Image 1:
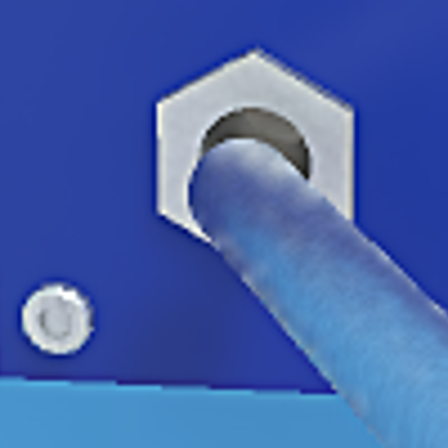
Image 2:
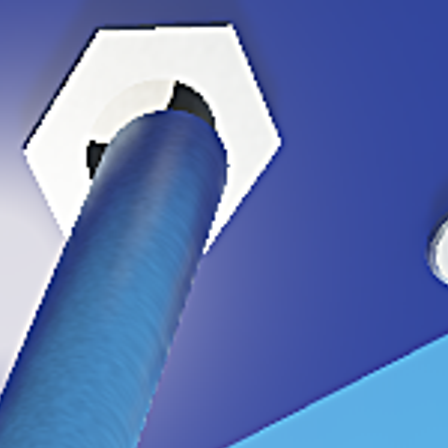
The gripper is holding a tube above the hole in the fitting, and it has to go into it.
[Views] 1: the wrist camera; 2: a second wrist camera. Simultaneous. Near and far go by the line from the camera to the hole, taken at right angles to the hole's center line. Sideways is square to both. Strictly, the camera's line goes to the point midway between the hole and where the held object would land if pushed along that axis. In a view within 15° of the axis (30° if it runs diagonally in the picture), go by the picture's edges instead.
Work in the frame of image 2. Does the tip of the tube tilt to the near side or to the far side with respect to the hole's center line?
Near side

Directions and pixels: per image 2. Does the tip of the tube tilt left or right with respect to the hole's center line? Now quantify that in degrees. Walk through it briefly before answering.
Tip at (164, 171)
30 mm back along its center line: (64, 431)
If it were straight, that would be at (239, 313)
The difference has a component of 212.5 px left
At about 19.99 px/mm, that's 212.5 / 19.99 = 10.6 mm
Its tail end leans asin(10.6 / 30) = 21° that way, so its tip points right
So: 21 degrees right

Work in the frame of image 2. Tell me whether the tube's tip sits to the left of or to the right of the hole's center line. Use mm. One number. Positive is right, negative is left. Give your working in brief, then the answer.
Tip at (164, 171), hole at (151, 147)
Gap along the axis ≈ 7.1 mm
Pushed straight in, it lands at (150, 146)
Its miss has a component of 0.1 px left
Scale that way ≈ 16.38 px/mm
Offset = 0.1 / 16.38 = 0.0 mm
So: 0.0
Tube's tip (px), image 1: (241, 193)
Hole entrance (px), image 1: (254, 163)
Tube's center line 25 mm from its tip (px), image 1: (324, 281)
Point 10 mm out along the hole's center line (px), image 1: (236, 203)
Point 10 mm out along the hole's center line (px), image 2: (171, 184)
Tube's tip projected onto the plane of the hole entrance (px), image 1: (254, 165)

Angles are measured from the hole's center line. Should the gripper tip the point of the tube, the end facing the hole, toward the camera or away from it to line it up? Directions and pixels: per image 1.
Toward the camera

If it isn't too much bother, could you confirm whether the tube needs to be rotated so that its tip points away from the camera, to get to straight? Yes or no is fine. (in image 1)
No
